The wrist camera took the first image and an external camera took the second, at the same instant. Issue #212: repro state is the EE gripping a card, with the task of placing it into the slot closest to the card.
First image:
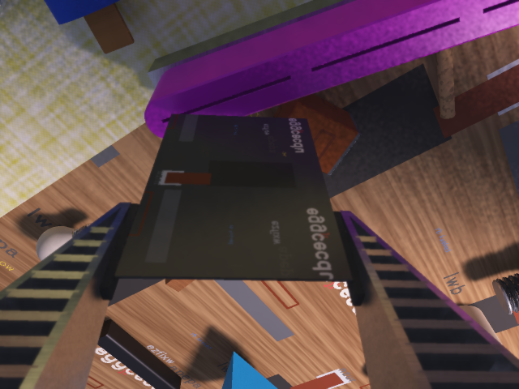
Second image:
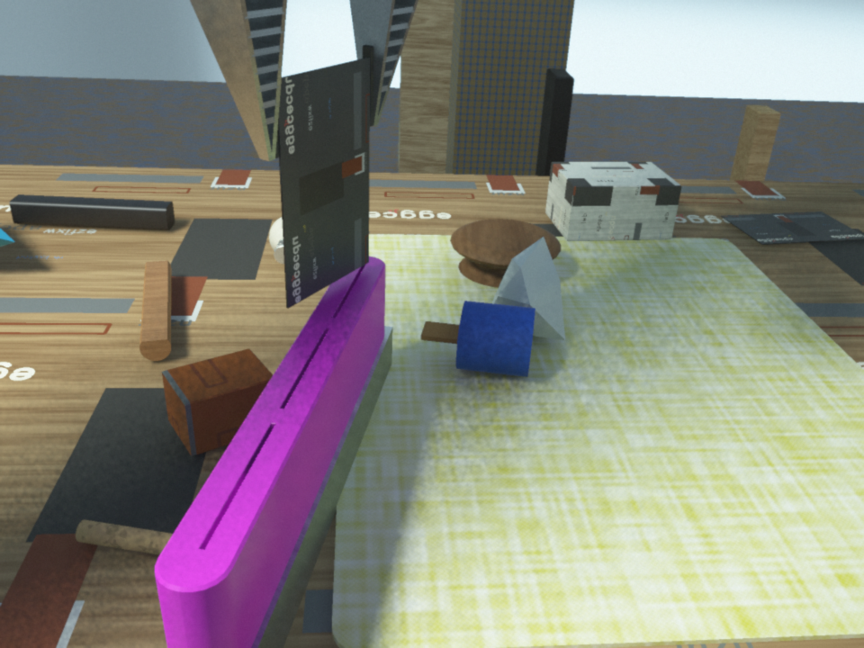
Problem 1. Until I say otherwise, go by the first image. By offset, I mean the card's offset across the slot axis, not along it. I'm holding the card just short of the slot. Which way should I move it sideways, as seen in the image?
Left.
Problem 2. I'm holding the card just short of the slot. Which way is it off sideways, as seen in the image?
Right.
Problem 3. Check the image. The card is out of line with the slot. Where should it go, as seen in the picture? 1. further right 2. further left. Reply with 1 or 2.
2
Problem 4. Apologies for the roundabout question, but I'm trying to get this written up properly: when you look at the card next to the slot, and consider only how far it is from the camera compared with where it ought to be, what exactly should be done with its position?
Move it closer to the camera
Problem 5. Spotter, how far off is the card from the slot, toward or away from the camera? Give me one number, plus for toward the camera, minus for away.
-5.6 mm
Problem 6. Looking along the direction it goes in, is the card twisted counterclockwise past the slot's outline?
No.
